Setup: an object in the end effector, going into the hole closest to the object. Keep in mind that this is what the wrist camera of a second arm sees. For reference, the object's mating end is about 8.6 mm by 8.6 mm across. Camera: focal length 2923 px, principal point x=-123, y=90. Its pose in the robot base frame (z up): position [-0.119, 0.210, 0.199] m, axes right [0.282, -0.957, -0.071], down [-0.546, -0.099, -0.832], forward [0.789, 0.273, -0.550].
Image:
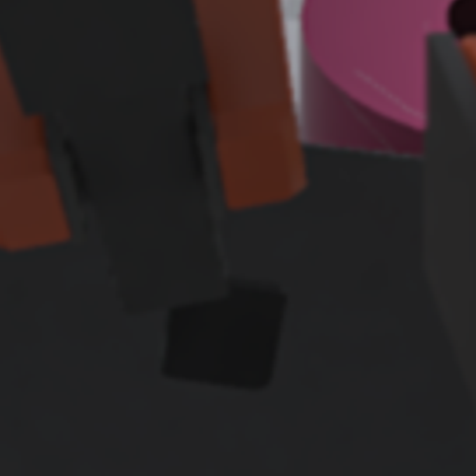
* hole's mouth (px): x=222, y=330
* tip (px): x=167, y=255
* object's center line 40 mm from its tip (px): x=112, y=53
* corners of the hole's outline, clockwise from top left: x=176, y=269, x=289, y=284, x=269, y=392, x=154, y=376
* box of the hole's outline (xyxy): [154, 269, 289, 392]
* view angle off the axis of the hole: 22.5 degrees
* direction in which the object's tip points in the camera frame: [0.18, 0.39, 0.90]
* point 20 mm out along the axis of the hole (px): x=193, y=237
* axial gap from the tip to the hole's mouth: 20.0 mm
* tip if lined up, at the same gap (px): x=193, y=237
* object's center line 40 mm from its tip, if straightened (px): x=89, y=22
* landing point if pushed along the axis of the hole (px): x=198, y=347
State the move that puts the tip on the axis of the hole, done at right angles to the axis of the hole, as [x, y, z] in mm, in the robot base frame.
[1.5, -1.8, 0.9]
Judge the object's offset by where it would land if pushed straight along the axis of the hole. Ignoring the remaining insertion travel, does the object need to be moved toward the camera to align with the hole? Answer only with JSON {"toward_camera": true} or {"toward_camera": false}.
{"toward_camera": false}
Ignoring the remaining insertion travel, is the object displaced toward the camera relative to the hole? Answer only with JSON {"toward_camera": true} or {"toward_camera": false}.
{"toward_camera": true}
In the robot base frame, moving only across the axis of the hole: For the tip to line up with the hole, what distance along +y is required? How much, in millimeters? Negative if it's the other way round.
-1.8
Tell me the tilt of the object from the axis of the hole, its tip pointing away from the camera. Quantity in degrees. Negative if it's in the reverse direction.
+3.9
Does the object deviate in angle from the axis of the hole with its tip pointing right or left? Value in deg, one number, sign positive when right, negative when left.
-1.1
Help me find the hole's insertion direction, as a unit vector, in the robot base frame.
[0.51, -0.01, -0.86]
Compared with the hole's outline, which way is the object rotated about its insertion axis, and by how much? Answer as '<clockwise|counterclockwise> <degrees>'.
counterclockwise 20.6
